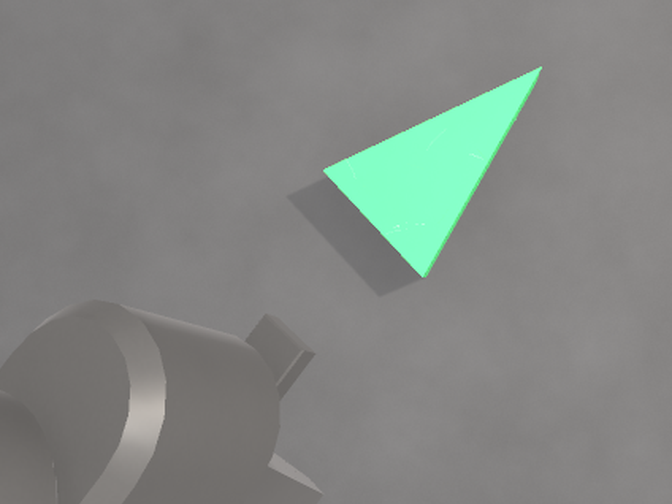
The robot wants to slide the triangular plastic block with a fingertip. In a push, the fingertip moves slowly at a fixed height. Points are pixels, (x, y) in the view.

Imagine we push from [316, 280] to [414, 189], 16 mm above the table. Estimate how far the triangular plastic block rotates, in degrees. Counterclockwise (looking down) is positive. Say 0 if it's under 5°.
0
